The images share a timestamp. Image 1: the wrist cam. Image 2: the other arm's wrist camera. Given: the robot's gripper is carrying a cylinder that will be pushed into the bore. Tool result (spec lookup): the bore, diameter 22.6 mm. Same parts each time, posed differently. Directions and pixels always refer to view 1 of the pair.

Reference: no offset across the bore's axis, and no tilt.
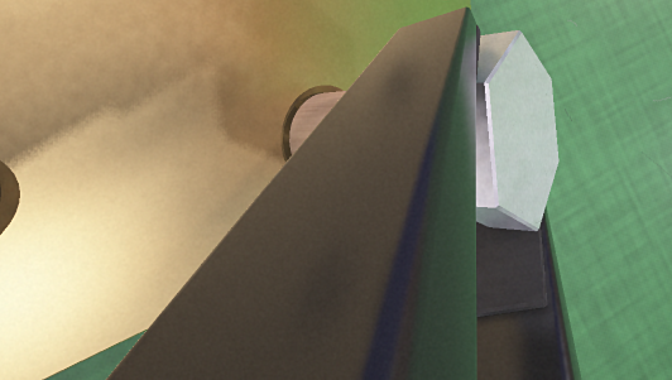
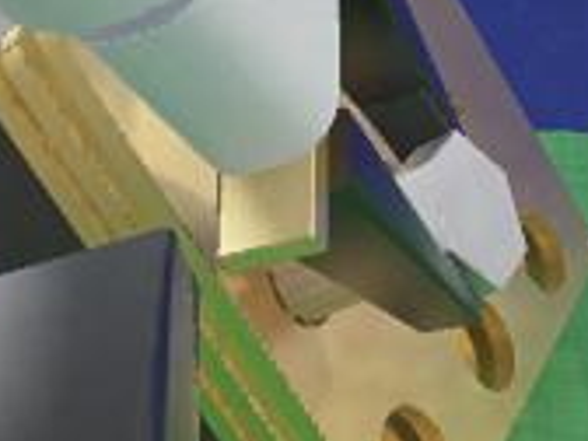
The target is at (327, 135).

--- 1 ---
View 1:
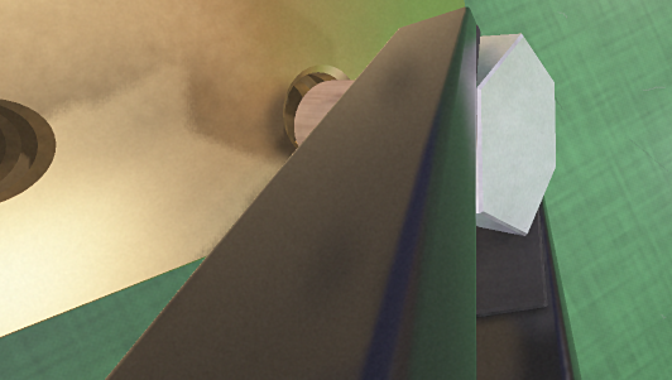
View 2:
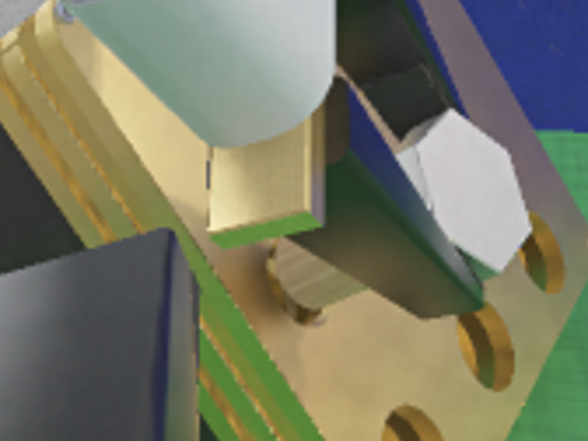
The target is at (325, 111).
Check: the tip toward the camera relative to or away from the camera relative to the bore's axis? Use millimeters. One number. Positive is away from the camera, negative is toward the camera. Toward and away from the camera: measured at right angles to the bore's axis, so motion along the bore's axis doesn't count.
-3
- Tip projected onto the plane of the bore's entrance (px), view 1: (316, 122)

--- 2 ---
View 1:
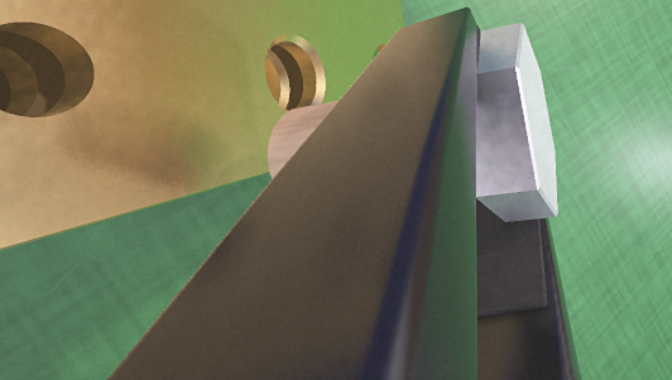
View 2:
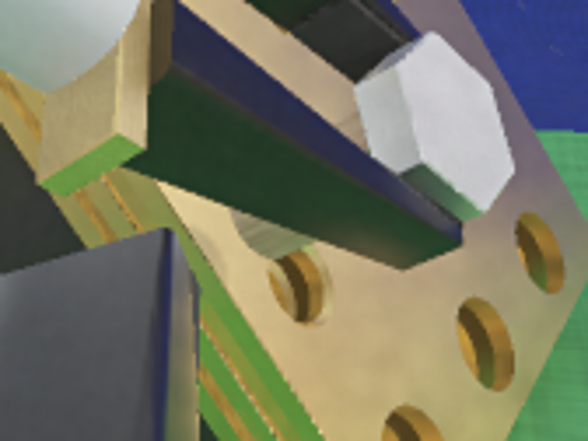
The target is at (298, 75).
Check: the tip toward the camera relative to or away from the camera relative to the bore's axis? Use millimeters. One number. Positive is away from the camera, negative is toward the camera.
-27
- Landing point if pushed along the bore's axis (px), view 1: (237, 165)

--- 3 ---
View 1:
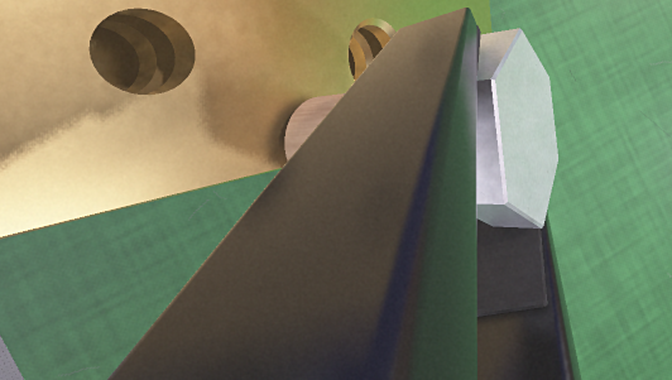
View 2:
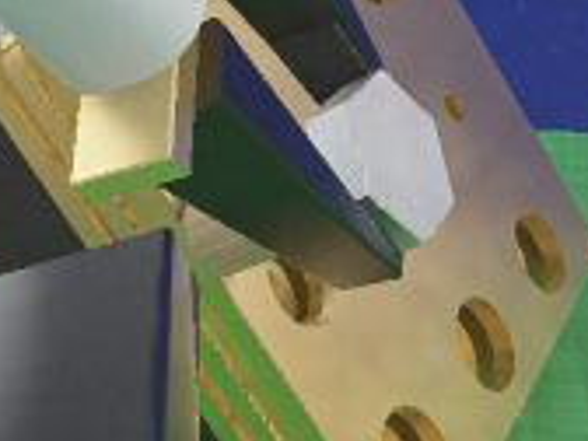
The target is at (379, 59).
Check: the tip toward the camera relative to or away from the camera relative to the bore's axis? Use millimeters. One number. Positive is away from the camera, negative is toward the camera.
-27
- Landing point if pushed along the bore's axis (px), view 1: (315, 140)

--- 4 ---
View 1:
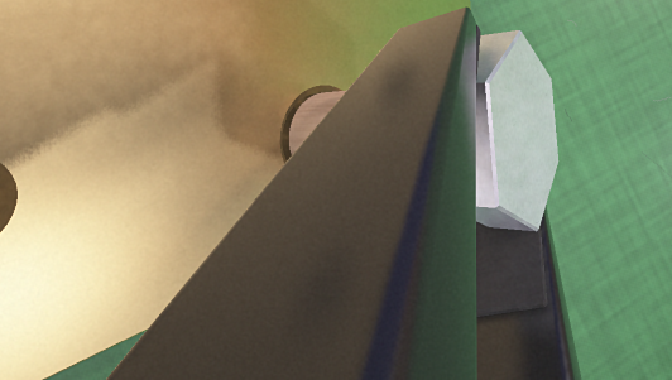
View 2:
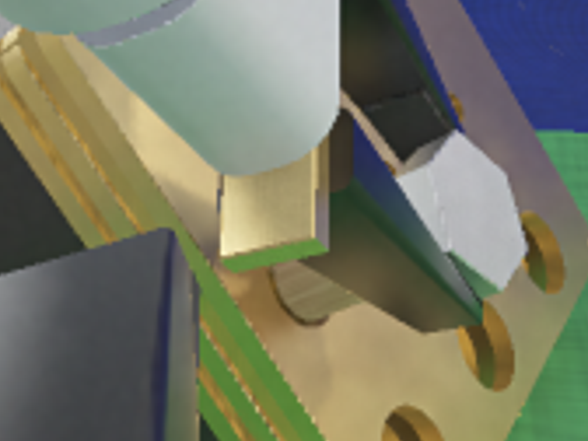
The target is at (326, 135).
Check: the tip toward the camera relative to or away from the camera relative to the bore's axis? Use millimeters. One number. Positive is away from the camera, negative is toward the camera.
0
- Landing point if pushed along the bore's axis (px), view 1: (326, 135)

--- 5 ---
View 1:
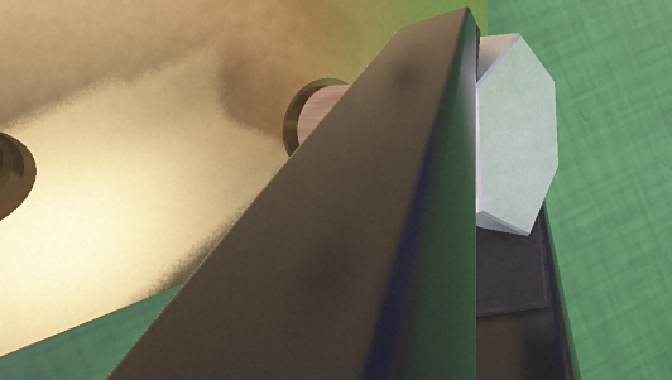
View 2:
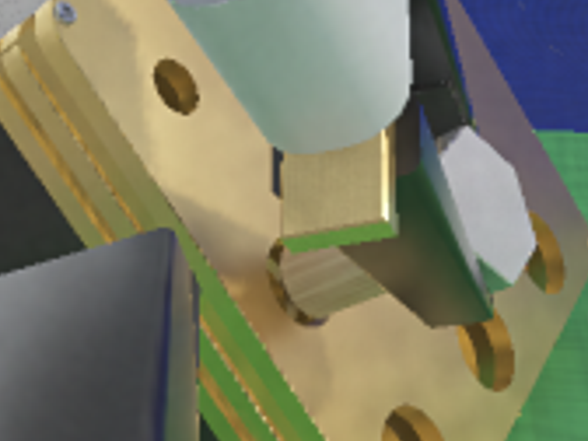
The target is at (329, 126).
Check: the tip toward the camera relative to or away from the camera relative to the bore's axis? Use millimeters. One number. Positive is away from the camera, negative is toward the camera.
0
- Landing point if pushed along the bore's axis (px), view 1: (329, 126)
